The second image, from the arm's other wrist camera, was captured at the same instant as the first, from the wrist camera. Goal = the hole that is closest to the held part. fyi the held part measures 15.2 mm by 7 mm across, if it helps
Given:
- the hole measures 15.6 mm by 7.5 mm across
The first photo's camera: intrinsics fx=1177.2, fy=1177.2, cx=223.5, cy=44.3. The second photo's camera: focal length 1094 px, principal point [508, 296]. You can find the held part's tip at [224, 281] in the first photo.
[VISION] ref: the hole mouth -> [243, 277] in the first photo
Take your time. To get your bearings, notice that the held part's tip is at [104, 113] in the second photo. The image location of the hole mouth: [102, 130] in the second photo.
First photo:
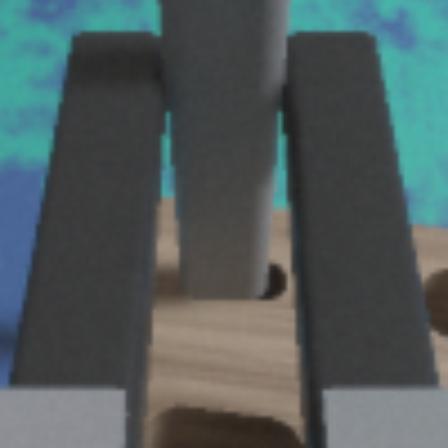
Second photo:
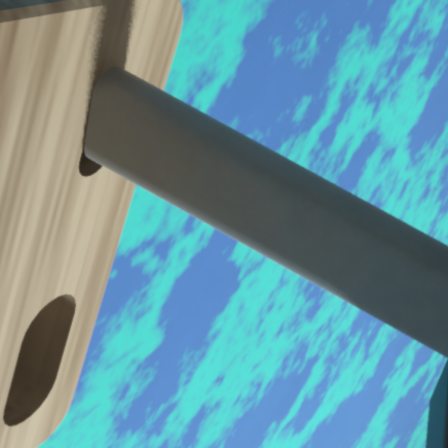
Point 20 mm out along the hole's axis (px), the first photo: [247, 232]
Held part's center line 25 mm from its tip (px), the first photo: [224, 222]
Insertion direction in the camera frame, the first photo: [-0.02, 0.54, 0.84]
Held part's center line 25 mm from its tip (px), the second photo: [250, 193]
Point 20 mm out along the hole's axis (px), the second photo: [215, 196]
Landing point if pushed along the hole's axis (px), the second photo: [102, 112]
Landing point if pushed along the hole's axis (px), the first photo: [223, 281]
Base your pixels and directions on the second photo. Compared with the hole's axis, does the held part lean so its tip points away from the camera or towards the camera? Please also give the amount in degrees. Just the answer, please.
1° away
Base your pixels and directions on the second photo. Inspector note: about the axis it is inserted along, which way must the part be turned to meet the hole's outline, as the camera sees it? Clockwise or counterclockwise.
clockwise
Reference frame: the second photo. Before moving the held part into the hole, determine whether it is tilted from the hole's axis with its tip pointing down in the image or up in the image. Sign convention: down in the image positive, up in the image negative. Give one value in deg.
1
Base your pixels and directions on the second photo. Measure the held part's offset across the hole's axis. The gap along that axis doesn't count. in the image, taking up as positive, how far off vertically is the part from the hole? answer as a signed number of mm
+2.4 mm
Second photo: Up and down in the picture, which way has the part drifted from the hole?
Up
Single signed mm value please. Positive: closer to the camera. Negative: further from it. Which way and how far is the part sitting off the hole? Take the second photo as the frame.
2.7
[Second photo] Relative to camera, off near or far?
Near
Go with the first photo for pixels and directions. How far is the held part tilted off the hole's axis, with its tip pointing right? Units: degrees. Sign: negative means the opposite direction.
1
